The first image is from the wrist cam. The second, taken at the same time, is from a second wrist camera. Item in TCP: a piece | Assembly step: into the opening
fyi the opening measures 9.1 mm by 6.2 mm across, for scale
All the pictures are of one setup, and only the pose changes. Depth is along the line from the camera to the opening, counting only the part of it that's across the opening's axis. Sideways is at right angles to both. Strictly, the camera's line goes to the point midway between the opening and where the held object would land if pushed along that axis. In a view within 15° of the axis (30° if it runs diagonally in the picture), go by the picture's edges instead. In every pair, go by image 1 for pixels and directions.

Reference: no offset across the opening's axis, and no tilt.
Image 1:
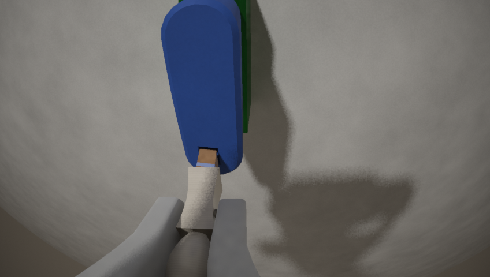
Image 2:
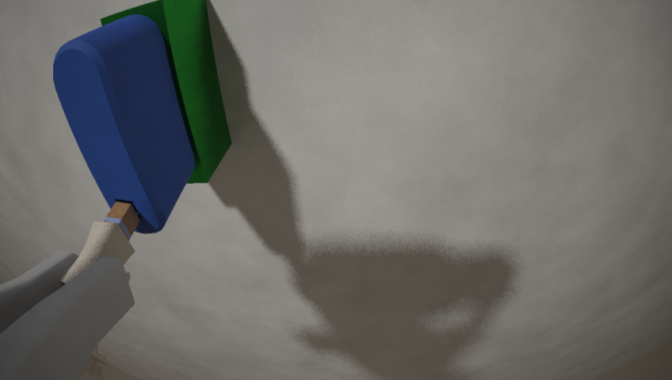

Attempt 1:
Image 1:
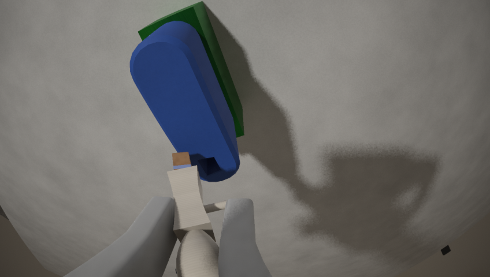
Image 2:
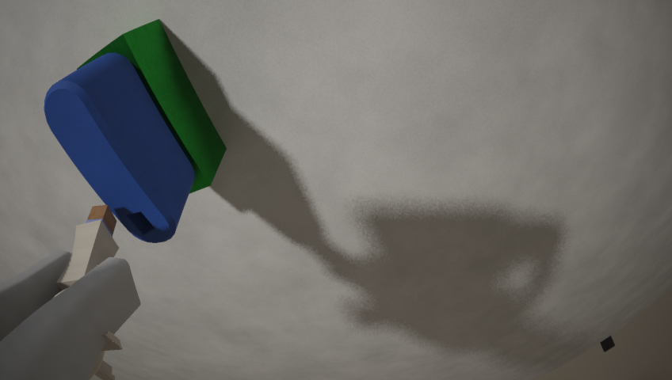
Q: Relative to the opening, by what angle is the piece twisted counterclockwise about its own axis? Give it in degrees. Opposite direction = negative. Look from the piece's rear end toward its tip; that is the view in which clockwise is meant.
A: -16
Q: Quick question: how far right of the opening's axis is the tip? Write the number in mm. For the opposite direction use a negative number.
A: -10.0
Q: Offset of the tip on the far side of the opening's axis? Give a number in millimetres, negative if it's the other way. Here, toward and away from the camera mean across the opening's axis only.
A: -5.7

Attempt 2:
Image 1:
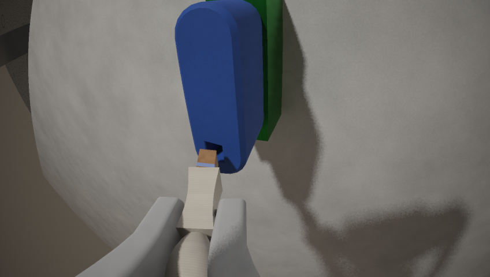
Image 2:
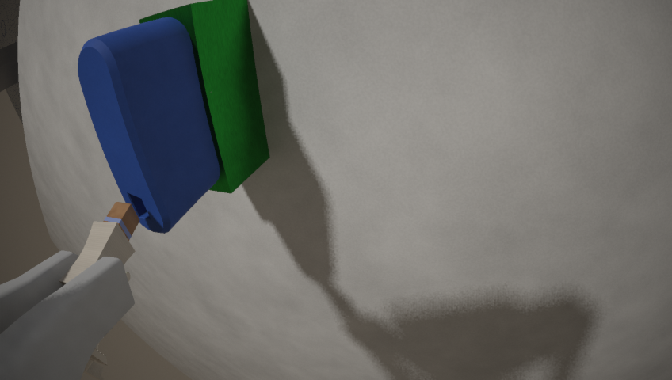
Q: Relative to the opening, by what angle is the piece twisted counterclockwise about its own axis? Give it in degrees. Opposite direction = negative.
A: -3
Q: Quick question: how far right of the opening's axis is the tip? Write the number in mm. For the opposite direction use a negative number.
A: -0.8
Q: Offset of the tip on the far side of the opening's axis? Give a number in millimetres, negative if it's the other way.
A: -1.1
